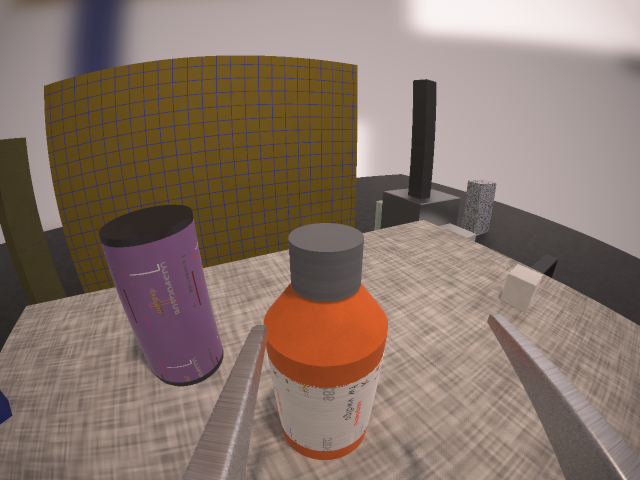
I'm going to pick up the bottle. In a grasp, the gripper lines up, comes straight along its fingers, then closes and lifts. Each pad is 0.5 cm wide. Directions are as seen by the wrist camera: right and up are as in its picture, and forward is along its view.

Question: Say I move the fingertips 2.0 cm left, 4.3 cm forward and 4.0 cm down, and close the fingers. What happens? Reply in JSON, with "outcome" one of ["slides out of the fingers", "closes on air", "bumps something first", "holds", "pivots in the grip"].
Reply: {"outcome": "holds"}

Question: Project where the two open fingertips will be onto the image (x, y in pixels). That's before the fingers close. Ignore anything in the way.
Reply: (246, 374) and (397, 372)

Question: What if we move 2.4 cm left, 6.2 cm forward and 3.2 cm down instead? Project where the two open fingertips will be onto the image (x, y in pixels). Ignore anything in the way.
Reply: (247, 347) and (382, 347)

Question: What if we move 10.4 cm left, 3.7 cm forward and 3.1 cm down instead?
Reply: (110, 343) and (228, 362)

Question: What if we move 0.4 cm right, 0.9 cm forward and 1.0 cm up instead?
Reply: (283, 292) and (487, 285)

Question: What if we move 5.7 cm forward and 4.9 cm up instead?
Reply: (287, 199) and (430, 200)
